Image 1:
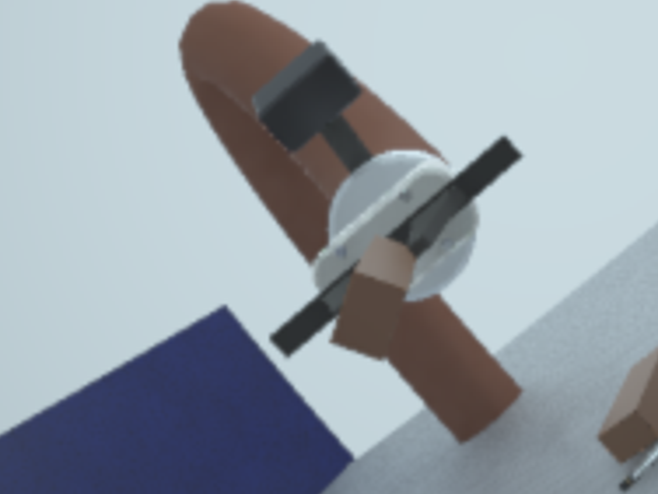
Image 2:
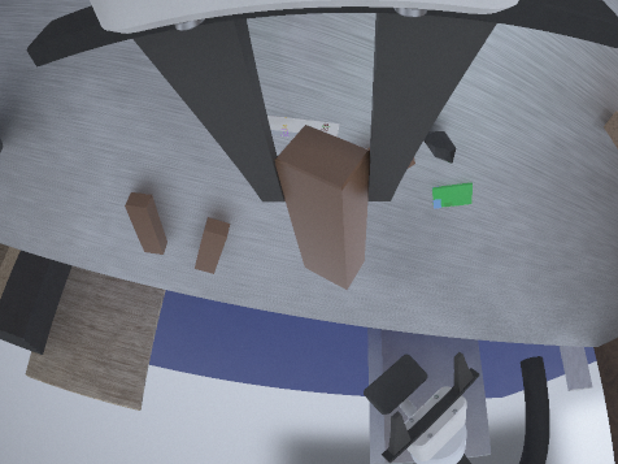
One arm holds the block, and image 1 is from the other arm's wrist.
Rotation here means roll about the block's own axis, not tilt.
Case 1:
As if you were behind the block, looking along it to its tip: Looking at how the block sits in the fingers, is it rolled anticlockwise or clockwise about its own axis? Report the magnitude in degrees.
29 degrees clockwise
